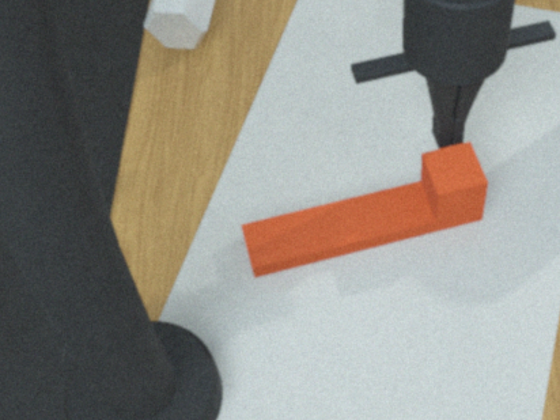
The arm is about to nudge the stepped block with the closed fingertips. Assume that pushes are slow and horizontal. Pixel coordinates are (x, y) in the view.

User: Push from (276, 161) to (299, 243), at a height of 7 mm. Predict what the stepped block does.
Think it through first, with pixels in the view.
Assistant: In the view, it goes mostly down.
The center of mass is at (393, 208). Projected to the push's height, it's at (393, 214).
The push's line passes left of the center of mass.
Pushing down, left of the center of mass, turns it counterclockwise.
Answer: It slides, and turns counterclockwise by about 20° (seen from above).
